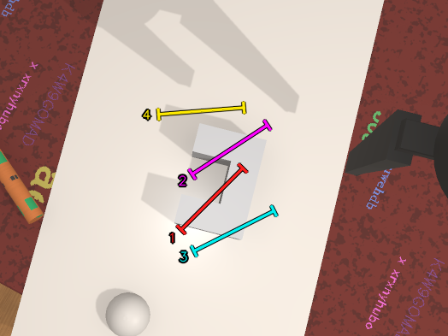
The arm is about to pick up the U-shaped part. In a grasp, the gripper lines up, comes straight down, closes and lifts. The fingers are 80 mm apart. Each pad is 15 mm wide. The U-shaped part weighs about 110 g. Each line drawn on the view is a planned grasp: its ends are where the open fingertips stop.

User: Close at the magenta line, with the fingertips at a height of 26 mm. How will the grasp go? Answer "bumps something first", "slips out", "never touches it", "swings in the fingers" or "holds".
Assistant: holds
